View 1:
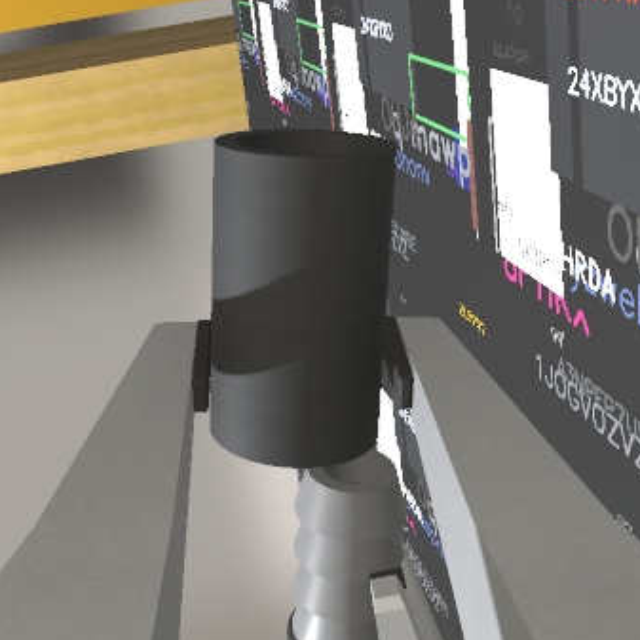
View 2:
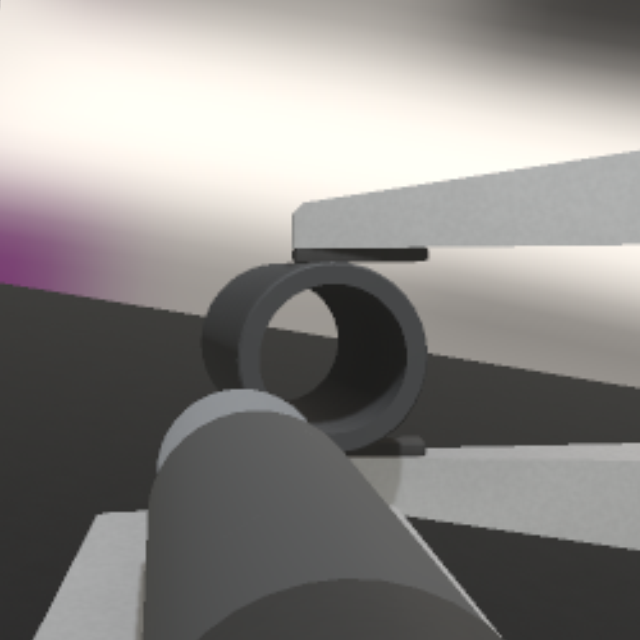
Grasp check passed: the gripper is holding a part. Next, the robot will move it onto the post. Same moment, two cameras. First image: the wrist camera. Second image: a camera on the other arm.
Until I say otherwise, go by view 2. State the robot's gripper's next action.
Tilt the part's rear end 4° right, pivoting on its leading end. Shift the part 12 mm left and 10 mm down in the image. Then slide it straight on.
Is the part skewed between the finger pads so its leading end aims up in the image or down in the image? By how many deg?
3° up
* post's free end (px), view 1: [351, 468]
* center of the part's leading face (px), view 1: [293, 430]
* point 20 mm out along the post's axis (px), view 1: [356, 347]
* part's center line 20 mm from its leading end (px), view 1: [299, 288]
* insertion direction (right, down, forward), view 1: [0.01, 0.94, 0.35]
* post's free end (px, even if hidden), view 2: [236, 460]
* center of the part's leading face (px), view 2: [333, 359]
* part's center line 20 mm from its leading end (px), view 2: [302, 349]
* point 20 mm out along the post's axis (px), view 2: [227, 432]
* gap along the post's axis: 13 mm
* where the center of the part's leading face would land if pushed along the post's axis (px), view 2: [349, 370]
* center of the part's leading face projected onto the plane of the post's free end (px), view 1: [292, 514]
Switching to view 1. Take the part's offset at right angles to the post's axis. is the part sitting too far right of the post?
no
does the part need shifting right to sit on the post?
yes
